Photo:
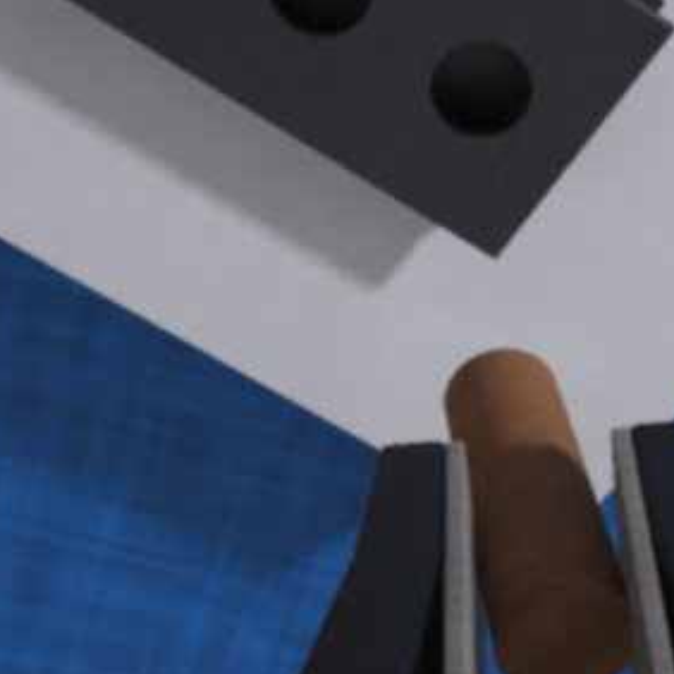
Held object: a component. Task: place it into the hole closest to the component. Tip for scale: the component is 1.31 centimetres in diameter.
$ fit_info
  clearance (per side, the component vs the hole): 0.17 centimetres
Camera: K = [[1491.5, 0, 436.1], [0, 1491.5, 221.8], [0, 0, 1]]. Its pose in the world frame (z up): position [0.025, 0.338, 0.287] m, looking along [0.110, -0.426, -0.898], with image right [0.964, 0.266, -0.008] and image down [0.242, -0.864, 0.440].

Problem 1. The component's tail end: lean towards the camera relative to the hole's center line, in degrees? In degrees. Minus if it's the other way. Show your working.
If it were straight, the component would be seen about 33° from end-on
It's seen about 33° from end-on
Its tail end leans 33 - 33 = 0°
=> 0
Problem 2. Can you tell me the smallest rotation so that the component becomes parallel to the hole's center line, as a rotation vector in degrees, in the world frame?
[3, -6, 0]
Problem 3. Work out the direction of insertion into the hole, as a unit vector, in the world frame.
[0.00, 0.00, -1.00]
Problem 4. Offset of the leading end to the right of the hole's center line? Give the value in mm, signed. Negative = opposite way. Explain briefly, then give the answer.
Leading end at (501, 399), hole at (481, 89)
Gap along the axis ≈ 80.6 mm
Pushed straight in, it lands at (486, 124)
Its miss has a component of 3.0 px to the right
Scale that way ≈ 6.27 px/mm
Offset = 3.0 / 6.27 = 0.5 mm
=> +0.5
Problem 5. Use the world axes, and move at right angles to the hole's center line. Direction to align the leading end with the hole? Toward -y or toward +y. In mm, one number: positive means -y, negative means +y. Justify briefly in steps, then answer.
Move to the right ≈ -0.5 mm, along [0.95, 0.33, 0.00]
Move further from the camera ≈ -5.9 mm, along [0.33, -0.95, 0.00]
y: -0.5 × 0.33 + -5.9 × -0.95 = 5.4 mm
=> -5.4
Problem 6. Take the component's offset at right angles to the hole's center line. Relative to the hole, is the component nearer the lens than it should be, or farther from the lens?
Farther
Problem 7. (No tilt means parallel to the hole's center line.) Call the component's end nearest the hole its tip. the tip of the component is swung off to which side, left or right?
left
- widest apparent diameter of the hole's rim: 103 px
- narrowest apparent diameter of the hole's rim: 96 px
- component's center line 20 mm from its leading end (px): (529, 504)
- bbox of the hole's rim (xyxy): [429, 40, 532, 137]
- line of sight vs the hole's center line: 21°
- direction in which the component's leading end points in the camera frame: [-0.10, -0.42, 0.90]
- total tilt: 7°
